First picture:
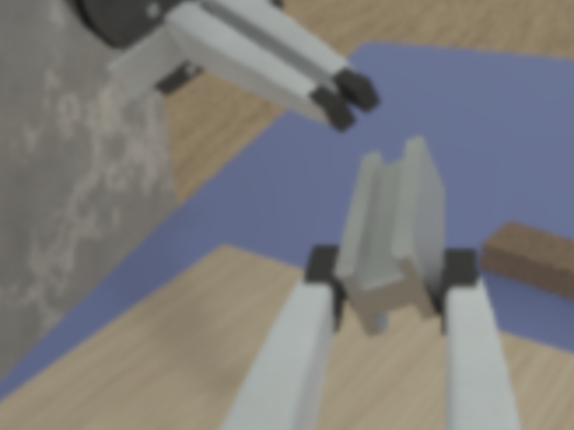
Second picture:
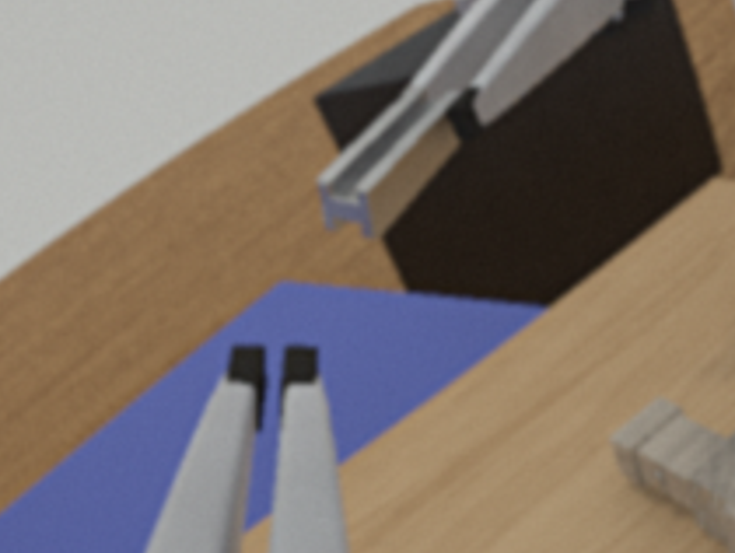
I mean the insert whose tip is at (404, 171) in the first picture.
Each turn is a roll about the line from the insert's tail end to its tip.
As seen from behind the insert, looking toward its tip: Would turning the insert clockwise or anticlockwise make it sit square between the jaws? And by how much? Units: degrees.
Clockwise, 22°
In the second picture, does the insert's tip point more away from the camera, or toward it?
Toward
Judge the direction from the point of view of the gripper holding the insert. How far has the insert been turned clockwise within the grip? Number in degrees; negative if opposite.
-22
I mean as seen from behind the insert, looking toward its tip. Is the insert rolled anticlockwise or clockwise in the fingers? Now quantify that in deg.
Anticlockwise, 22°
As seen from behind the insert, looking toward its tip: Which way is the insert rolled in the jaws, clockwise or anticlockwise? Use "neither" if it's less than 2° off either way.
Anticlockwise
